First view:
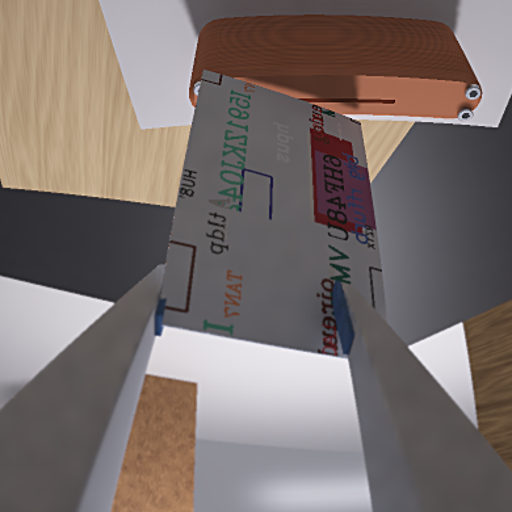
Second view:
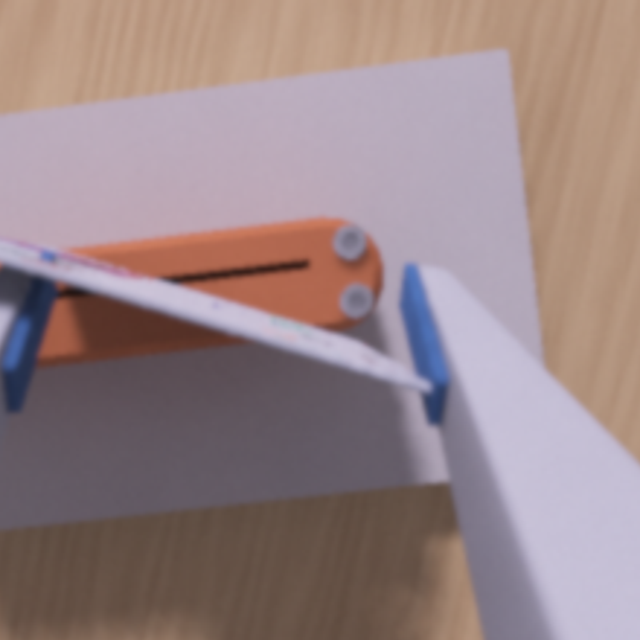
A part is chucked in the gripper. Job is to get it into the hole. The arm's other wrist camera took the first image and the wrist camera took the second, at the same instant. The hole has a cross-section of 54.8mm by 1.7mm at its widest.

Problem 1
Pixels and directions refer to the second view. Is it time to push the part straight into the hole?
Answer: Not yet. Tilt the part's rear end 2° left and 2° up in the image, pivoting on its leading end. Roll it 24° counterclockwise, as seen from its rear end. Shift the part 9.1 mm left and 2.5 mm up in the image. Then guide it straight in.
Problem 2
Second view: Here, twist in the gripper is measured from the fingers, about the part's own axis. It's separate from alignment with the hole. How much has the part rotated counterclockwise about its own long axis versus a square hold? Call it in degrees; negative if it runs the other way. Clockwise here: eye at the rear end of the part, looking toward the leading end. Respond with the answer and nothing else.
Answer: -15
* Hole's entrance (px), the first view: (312, 100)
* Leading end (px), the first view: (285, 95)
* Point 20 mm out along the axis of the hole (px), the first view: (316, 142)
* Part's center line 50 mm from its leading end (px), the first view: (285, 214)
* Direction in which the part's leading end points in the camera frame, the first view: [0.03, -0.89, 0.46]
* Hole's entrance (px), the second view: (152, 282)
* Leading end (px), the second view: (203, 296)
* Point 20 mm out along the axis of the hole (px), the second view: (134, 276)
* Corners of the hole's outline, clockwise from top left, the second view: (0, 296), (305, 259), (306, 269), (1, 306)
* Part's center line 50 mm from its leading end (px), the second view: (181, 299)
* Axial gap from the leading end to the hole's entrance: 1.4 mm
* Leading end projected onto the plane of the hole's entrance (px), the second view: (204, 297)
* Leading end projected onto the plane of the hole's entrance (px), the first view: (285, 92)
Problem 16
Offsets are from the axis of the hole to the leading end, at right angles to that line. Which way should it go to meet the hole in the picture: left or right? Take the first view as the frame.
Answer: Right
